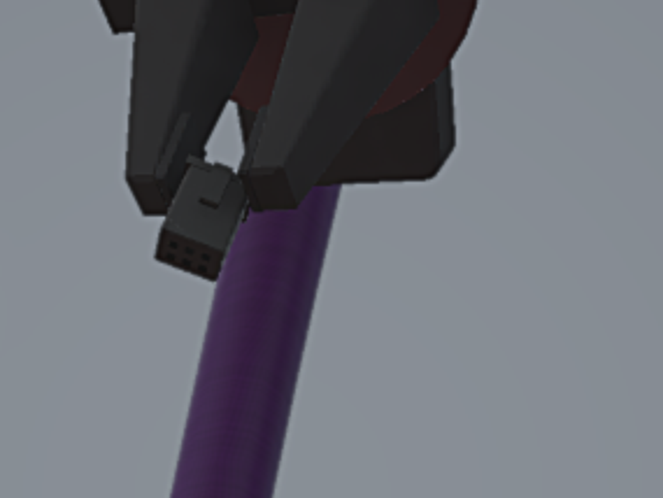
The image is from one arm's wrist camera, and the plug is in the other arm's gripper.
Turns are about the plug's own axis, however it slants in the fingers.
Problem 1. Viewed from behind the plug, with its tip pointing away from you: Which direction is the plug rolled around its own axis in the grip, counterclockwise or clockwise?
counterclockwise

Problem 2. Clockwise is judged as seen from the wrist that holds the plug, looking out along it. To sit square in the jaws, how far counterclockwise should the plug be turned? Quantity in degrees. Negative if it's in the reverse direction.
-30

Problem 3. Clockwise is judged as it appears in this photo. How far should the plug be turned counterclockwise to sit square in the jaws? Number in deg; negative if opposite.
+30

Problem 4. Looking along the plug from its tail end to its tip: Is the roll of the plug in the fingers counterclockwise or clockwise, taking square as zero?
counterclockwise
